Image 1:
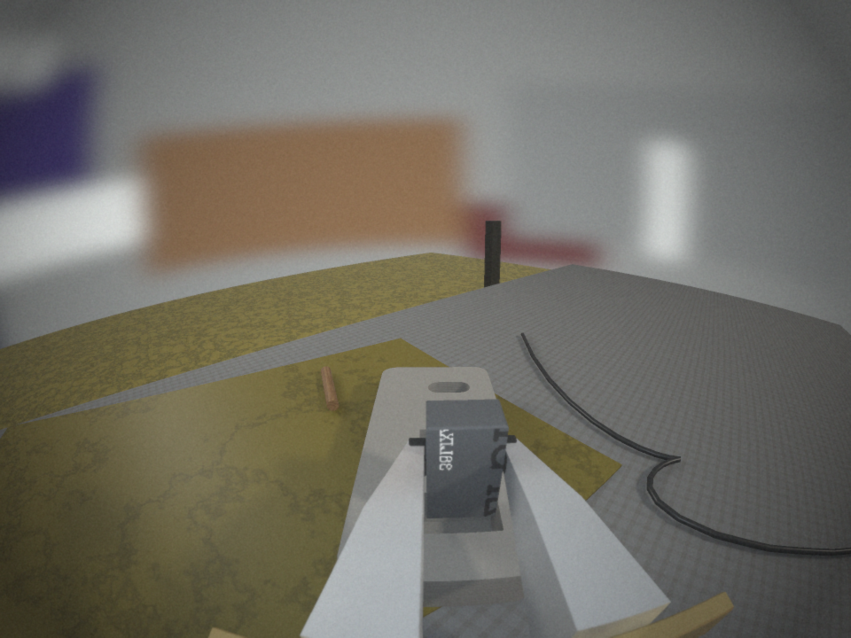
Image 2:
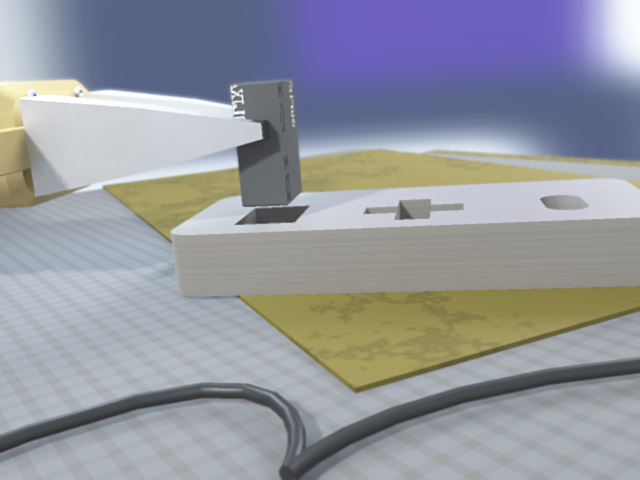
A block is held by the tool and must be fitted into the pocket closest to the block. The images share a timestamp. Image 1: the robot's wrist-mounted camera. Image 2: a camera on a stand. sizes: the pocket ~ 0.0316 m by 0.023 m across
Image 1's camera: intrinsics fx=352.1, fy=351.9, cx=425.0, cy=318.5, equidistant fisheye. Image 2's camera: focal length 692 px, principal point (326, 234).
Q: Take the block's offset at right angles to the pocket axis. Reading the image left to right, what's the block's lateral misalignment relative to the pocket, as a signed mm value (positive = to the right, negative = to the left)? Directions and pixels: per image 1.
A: -1 mm
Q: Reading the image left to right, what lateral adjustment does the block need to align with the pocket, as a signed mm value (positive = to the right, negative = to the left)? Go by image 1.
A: +1 mm
